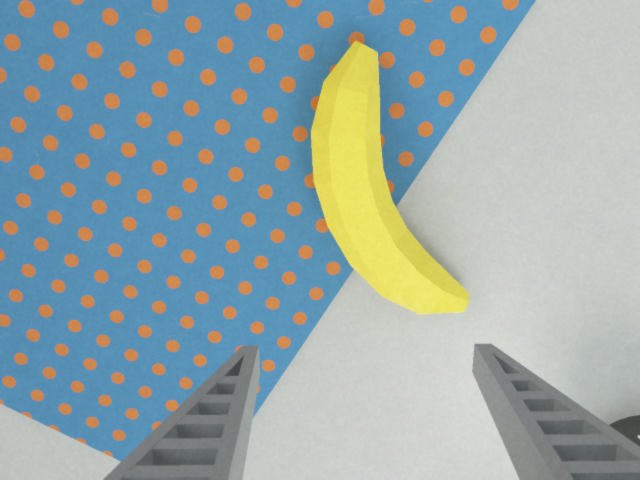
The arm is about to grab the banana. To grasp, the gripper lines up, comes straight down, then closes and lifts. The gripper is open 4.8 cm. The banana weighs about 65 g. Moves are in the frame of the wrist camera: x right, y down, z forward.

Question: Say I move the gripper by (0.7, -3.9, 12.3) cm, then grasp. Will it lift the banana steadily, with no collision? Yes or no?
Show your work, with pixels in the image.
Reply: Open fingertips: (304, 212) and (414, 211)
Their height above the table: 2.3 cm
Way in: clear.
The fingers overlap it by 0.4 cm from their tips.
They meet a corner or a slope.
That's too steep for friction to hold.
Answer: No
